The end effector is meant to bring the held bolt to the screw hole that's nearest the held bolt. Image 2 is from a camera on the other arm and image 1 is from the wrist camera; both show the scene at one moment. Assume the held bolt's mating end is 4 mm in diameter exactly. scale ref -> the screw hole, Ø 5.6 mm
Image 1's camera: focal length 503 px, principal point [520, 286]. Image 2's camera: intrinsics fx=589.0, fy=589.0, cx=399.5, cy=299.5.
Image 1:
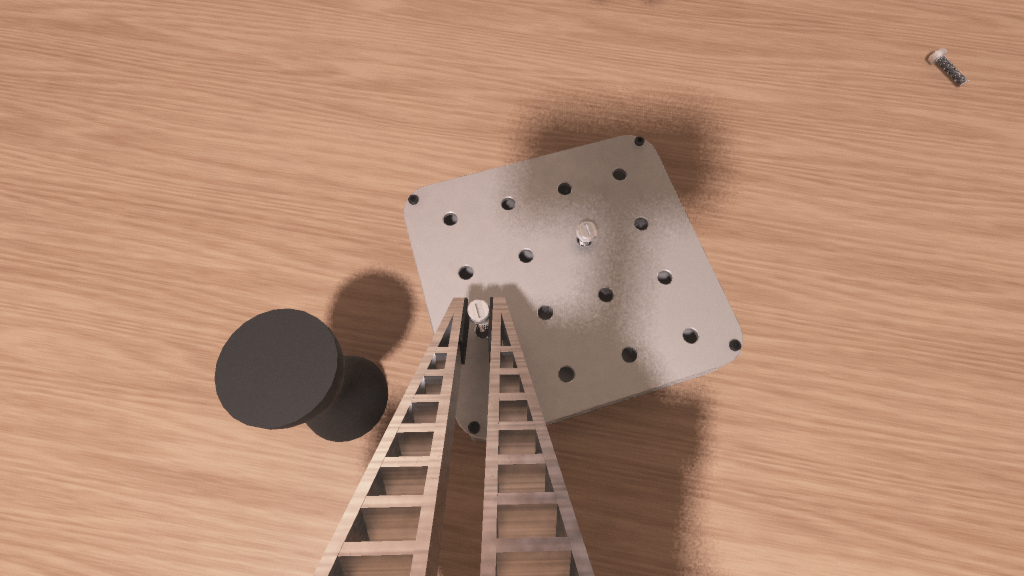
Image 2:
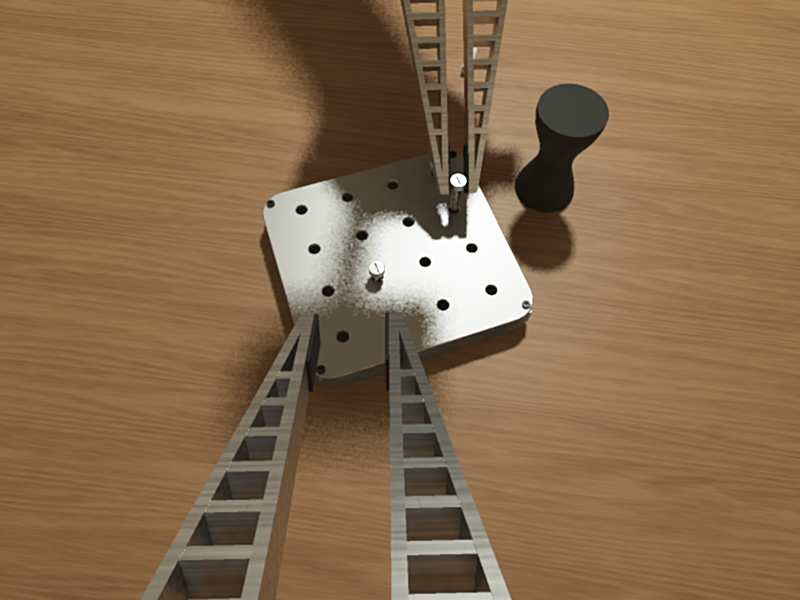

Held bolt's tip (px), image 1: [482, 326]
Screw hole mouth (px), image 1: [482, 330]
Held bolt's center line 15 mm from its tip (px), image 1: [479, 314]
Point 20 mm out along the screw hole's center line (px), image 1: [479, 313]
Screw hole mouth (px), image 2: [453, 209]
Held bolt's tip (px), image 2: [454, 206]
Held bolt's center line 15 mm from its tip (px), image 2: [457, 187]
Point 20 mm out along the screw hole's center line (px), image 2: [457, 184]
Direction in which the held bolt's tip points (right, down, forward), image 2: [-0.01, 0.46, 0.89]
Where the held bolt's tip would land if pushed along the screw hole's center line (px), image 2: [453, 210]
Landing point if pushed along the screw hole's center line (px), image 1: [482, 328]
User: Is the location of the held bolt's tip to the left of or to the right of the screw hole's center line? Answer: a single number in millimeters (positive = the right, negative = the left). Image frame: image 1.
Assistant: 0.1
